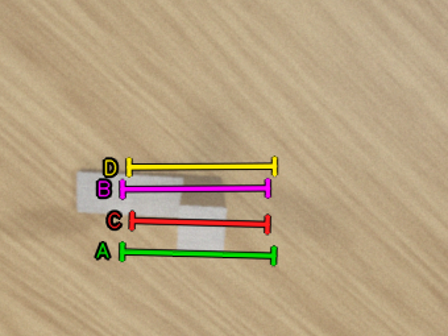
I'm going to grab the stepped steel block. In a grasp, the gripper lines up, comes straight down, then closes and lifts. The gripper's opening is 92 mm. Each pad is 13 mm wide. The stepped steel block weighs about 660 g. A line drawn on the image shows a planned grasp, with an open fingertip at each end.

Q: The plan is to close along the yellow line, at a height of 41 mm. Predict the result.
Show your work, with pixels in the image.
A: Open fingertips: (129, 167) and (274, 166)
Way in: clear.
Between the pads: nothing. They close 9 mm to the side of it.
Answer: The fingers miss it, and close on air.
